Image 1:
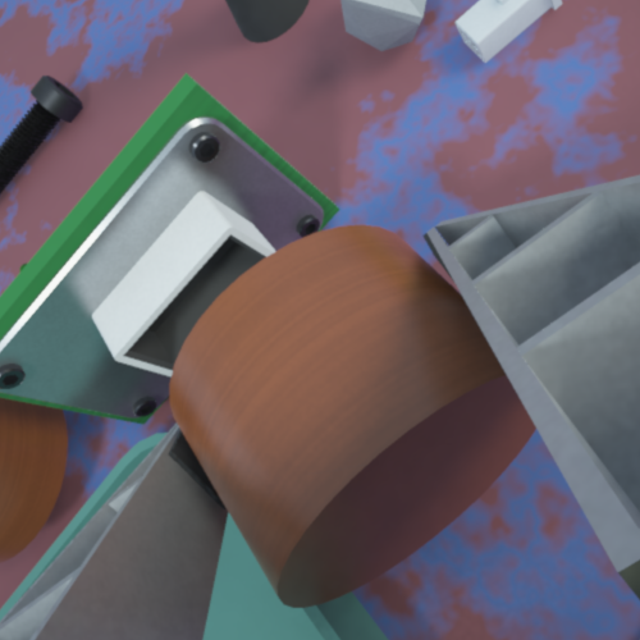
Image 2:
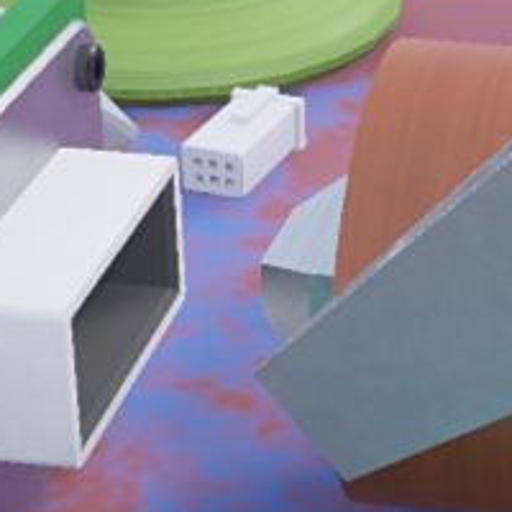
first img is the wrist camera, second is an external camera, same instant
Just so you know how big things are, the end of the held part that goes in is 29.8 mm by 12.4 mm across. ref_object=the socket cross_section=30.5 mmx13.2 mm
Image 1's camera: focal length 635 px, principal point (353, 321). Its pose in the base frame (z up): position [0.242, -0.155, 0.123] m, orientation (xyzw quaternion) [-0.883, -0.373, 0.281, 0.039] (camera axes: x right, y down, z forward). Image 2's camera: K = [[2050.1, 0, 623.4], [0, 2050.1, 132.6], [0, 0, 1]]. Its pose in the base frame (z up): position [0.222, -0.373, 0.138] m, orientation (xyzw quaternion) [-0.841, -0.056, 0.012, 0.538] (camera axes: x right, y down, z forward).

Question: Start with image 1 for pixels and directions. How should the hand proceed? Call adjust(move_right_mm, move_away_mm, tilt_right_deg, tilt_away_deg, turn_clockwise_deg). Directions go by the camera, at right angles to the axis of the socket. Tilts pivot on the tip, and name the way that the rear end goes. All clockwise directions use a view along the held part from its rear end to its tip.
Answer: adjust(-11.4, 4.0, 0, 0, -3)
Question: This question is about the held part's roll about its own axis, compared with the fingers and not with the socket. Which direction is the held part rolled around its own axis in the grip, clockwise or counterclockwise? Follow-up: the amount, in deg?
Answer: 0°
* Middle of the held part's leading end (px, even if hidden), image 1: (271, 303)
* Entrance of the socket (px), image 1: (201, 307)
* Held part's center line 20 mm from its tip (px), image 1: (328, 375)
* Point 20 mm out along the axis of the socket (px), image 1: (248, 374)
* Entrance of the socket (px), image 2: (130, 304)
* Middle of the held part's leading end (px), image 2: (278, 258)
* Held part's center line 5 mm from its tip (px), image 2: (323, 262)
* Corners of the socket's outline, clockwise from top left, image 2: (171, 183), (177, 288), (84, 437), (74, 322)
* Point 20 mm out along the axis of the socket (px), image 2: (318, 321)
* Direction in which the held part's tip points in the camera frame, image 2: [-0.99, -0.08, 0.08]
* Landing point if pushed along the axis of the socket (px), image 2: (165, 248)
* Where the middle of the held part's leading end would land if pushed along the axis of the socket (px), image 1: (240, 264)
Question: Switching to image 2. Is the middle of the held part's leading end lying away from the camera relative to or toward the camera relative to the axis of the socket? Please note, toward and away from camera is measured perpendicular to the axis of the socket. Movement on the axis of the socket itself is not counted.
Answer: Away
